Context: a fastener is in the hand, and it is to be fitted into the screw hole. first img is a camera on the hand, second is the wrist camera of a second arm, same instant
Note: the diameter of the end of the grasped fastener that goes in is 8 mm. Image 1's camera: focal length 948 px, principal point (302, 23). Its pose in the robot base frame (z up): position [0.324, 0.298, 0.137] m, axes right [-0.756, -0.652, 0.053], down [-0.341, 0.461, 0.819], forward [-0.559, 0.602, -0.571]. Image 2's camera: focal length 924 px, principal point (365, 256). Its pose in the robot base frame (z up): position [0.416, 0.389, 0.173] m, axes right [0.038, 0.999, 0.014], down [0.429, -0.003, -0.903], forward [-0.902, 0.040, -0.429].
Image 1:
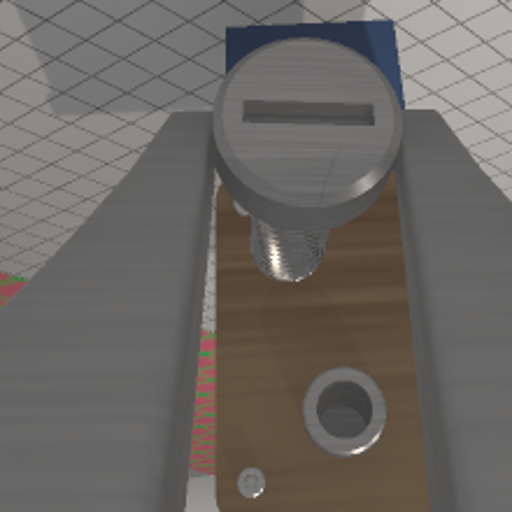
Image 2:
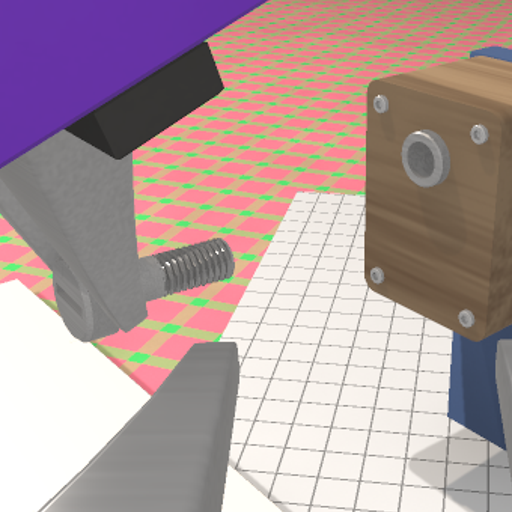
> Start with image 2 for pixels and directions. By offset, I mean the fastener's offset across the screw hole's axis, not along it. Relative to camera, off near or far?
Near
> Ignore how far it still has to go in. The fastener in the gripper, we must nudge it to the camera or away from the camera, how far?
Away from the camera, 5.3 mm.
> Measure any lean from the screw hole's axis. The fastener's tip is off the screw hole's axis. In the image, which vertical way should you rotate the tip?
Up
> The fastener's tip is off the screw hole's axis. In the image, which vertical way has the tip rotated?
Down
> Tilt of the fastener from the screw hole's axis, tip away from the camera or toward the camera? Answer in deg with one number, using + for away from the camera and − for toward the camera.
-3
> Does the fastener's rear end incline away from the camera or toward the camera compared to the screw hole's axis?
Away
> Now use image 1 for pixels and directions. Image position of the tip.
(287, 246)
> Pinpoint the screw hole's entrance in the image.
(344, 409)
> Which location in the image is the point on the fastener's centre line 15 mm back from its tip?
(296, 189)
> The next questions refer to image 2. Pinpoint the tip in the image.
(224, 257)
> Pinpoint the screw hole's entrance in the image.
(420, 160)
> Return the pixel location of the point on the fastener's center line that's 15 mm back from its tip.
(150, 278)
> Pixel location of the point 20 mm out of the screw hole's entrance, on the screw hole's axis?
(356, 180)
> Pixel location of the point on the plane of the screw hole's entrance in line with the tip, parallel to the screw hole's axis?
(444, 181)
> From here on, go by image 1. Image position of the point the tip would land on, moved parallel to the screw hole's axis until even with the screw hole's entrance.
(294, 391)
